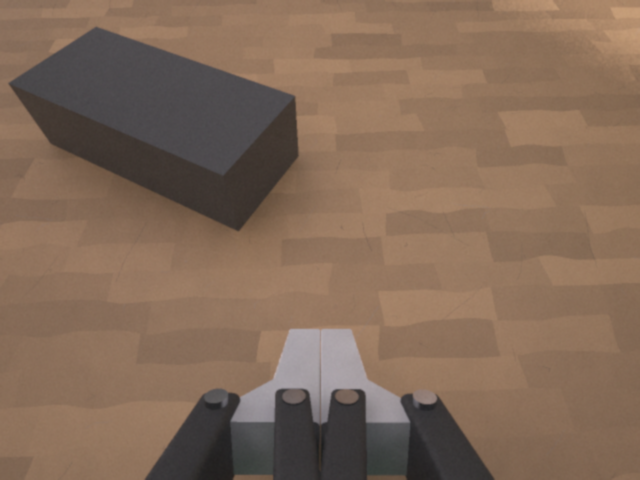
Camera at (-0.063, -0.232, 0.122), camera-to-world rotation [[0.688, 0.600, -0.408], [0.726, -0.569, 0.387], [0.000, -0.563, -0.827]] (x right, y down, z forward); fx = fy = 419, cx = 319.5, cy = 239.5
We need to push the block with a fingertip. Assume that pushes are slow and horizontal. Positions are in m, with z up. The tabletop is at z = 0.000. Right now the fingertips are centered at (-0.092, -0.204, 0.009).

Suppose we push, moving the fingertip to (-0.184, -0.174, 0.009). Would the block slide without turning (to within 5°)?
No.
